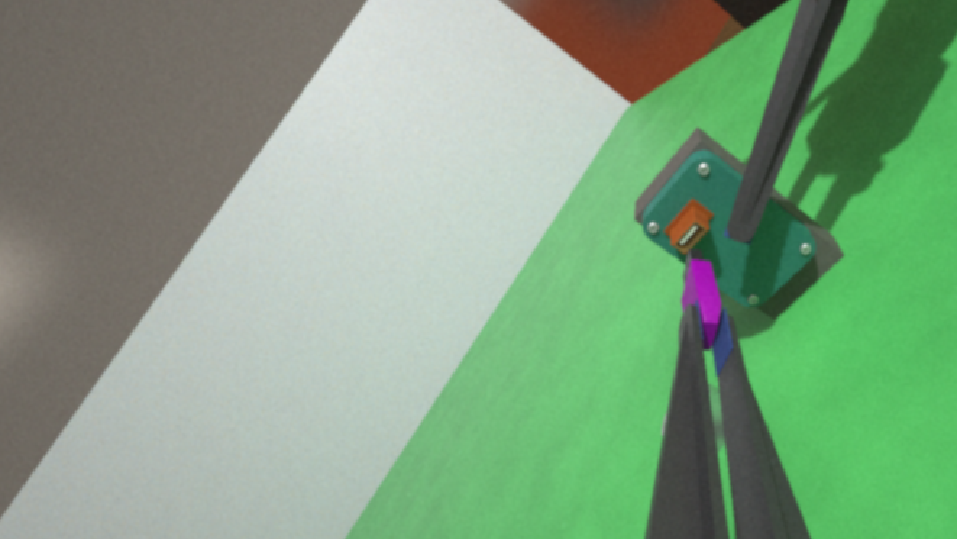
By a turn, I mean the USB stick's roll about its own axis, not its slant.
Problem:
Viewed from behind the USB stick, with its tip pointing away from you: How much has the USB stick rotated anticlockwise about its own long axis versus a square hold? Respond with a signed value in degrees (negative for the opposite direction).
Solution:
9
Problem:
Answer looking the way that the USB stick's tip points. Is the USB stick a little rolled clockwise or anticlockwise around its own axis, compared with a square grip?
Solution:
Anticlockwise
